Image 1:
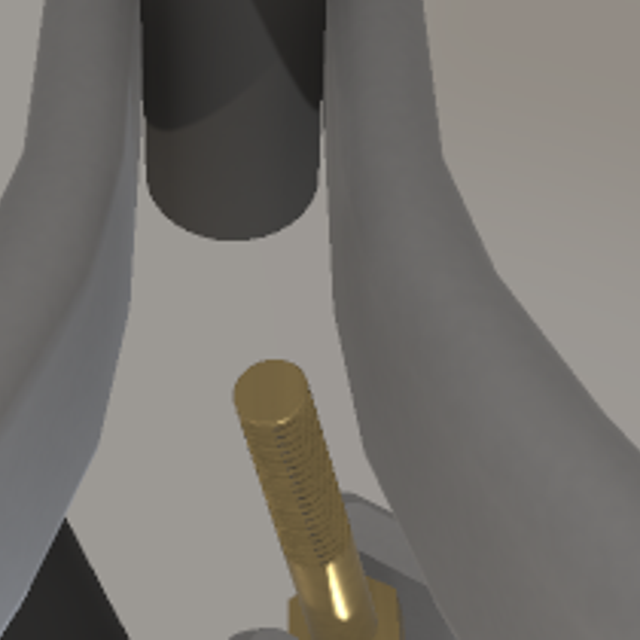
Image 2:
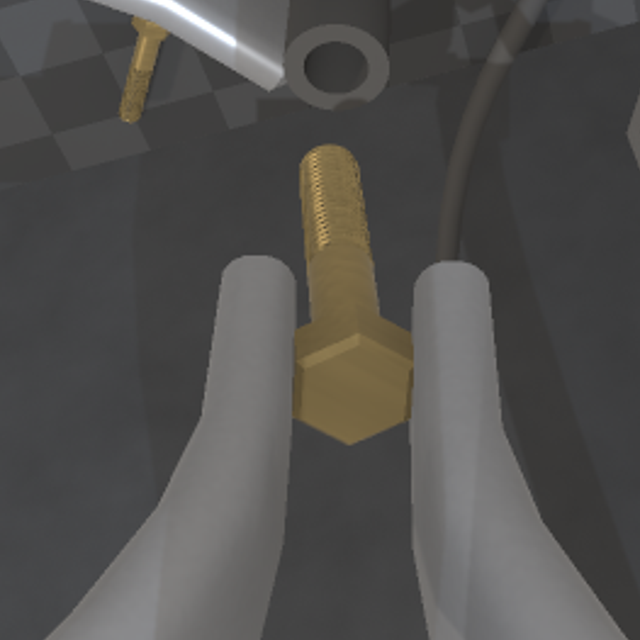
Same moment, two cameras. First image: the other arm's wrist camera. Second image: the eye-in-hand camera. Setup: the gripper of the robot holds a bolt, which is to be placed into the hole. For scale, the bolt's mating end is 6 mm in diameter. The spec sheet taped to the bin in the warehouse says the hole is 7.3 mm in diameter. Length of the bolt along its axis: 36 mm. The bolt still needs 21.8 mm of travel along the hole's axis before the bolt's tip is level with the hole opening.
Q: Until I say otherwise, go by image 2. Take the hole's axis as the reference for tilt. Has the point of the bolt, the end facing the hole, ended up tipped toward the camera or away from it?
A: Away from it
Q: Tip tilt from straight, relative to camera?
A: 11° away from the camera.
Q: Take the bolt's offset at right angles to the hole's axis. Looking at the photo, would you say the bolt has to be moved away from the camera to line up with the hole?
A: Yes
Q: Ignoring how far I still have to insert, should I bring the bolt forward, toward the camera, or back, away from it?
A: I should bring it back.
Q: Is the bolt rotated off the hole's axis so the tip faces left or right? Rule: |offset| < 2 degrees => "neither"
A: left
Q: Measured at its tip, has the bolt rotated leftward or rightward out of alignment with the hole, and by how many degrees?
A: Leftward, 5°
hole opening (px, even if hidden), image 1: (232, 172)
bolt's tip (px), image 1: (270, 389)
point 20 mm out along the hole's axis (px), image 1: (231, 352)
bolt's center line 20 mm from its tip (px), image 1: (318, 544)
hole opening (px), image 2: (336, 68)
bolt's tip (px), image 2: (328, 169)
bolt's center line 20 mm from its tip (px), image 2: (341, 280)
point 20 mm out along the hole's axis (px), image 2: (329, 184)
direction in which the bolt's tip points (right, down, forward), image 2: [-0.04, -0.42, 0.91]
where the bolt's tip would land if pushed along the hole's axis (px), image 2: (336, 42)
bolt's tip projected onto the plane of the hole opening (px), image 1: (274, 194)
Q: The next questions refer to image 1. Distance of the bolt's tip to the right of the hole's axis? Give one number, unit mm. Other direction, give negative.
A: 3.0
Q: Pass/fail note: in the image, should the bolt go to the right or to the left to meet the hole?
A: To the left
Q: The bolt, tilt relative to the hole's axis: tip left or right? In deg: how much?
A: left, 12 degrees
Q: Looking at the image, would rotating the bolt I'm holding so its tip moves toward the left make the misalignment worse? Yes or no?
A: Yes
